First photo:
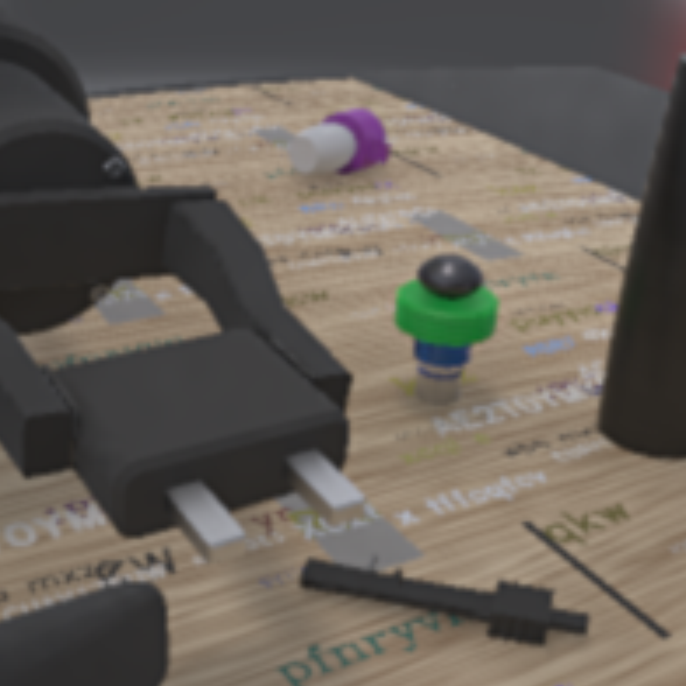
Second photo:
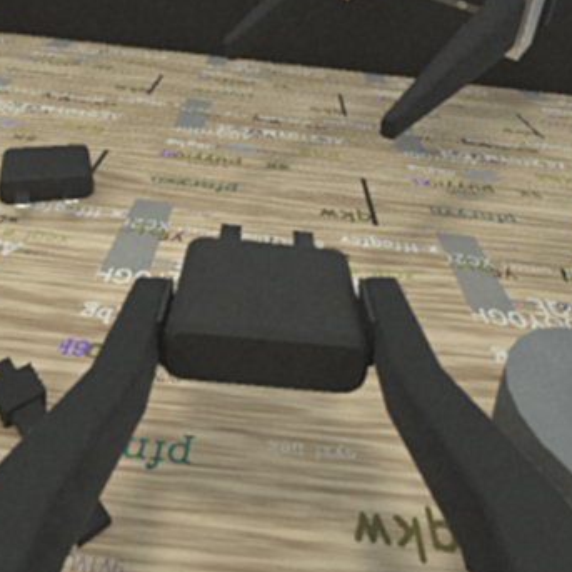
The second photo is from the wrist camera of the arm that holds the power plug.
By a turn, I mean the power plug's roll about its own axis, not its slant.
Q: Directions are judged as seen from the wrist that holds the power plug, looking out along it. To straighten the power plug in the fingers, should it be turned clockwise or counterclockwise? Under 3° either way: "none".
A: Counterclockwise
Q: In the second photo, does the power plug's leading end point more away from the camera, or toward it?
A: Away
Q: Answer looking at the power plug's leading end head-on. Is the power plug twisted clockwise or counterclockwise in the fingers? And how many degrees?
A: Counterclockwise, 6°
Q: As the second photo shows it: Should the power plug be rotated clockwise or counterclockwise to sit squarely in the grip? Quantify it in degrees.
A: Counterclockwise, 6°
